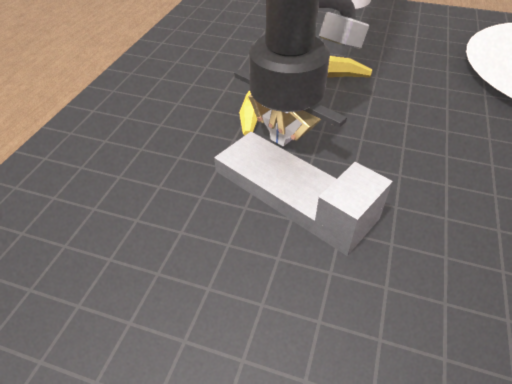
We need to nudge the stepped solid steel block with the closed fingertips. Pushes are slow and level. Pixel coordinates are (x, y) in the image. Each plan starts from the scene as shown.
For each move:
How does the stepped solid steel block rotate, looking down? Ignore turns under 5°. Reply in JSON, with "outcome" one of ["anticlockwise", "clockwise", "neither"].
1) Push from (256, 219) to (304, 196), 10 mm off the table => {"outcome": "neither"}
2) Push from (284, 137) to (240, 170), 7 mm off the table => {"outcome": "anticlockwise"}
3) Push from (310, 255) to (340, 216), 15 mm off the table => {"outcome": "anticlockwise"}
